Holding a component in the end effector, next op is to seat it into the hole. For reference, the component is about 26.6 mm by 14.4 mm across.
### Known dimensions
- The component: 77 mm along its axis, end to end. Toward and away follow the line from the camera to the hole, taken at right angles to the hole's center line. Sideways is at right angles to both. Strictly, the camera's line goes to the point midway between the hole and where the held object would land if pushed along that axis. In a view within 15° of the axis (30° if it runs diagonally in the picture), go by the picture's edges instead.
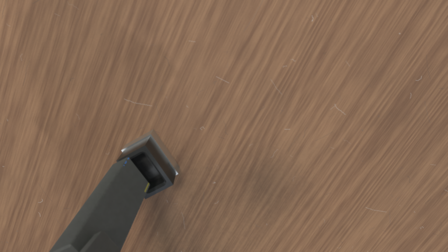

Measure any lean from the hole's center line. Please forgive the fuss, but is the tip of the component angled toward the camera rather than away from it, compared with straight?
Yes
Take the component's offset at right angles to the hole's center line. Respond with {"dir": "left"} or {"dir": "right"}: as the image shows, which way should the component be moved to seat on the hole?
{"dir": "right"}
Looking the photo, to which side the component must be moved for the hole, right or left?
Right
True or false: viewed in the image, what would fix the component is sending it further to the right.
True
